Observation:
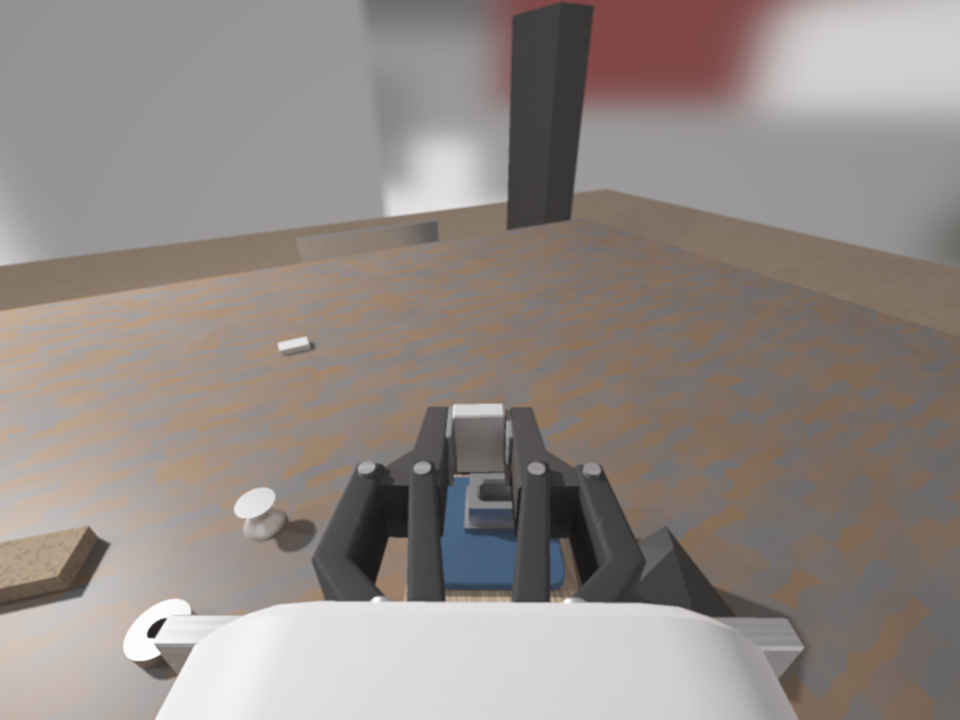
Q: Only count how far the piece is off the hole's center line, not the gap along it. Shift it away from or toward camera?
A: Away
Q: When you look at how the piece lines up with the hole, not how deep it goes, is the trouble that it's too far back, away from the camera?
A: No
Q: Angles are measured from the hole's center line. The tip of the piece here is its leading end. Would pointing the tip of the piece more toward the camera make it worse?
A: No
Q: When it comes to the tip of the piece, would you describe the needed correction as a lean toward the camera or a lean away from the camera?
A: Toward
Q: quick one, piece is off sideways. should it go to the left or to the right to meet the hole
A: to the right
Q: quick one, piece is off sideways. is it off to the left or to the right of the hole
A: to the left
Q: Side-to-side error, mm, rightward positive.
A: -8.9 mm
